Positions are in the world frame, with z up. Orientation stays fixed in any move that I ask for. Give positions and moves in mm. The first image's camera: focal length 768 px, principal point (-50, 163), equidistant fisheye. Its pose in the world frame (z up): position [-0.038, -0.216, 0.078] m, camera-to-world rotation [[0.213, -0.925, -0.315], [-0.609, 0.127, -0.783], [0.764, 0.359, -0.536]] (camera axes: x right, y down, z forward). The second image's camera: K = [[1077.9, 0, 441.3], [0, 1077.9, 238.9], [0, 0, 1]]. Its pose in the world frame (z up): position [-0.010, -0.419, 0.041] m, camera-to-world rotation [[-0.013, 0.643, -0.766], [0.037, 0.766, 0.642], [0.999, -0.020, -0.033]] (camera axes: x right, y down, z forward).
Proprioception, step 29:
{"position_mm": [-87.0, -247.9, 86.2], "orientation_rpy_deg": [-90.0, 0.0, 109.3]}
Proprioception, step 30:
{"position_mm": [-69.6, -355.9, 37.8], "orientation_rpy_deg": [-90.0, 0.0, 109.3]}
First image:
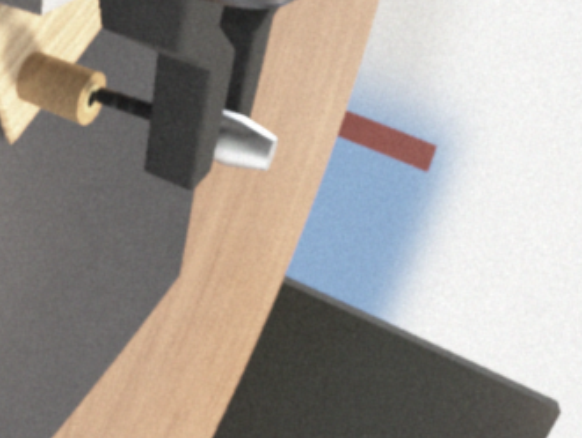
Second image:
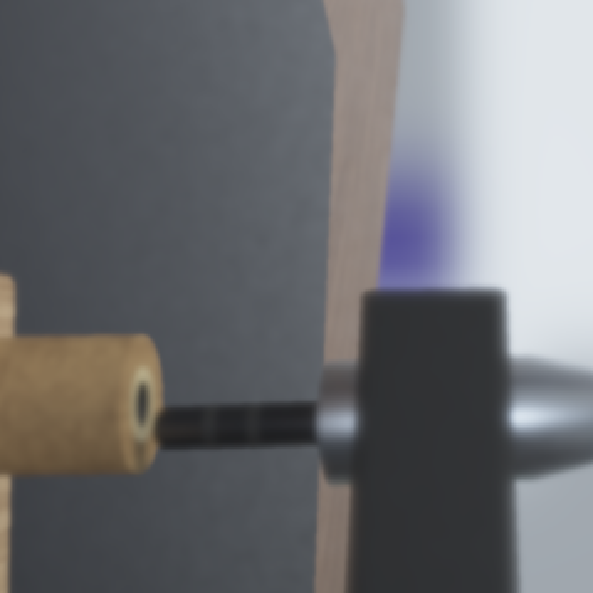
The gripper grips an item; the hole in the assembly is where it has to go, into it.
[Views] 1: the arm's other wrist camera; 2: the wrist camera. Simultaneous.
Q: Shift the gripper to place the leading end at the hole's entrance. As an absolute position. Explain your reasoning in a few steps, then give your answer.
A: Now at [-69.6, -355.9, 37.8]
Move by [-1.6, -1.2, -1.4]
x: -69.6 - 1.6 = -71.2
y: -355.9 - 1.2 = -357.1
z: 37.8 - 1.4 = 36.4
So: [-71.2, -357.1, 36.4]

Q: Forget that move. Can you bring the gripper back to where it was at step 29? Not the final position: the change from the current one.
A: [-17.4, 108.0, 48.4]
